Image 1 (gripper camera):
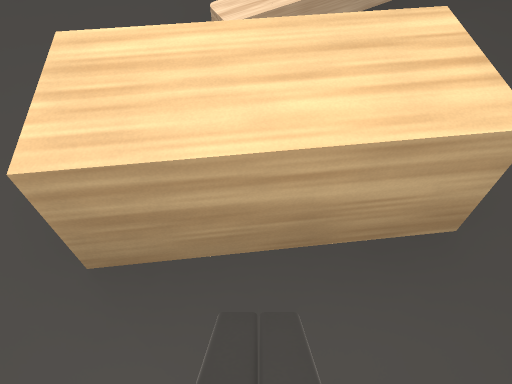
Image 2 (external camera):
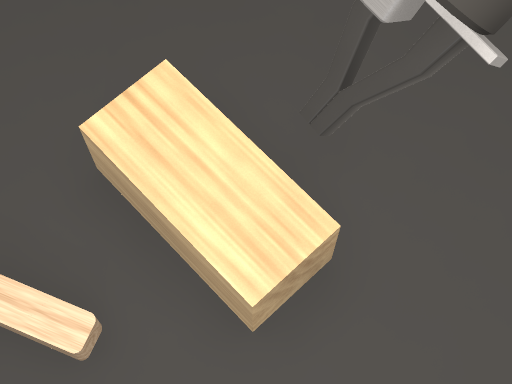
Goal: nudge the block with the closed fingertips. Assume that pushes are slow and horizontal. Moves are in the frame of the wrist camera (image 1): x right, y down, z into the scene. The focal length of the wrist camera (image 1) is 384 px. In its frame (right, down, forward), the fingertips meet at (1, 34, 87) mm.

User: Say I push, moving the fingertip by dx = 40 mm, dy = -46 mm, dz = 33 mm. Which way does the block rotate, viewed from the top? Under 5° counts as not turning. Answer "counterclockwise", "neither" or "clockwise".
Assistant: counterclockwise

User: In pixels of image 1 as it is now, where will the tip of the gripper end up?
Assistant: (384, 152)
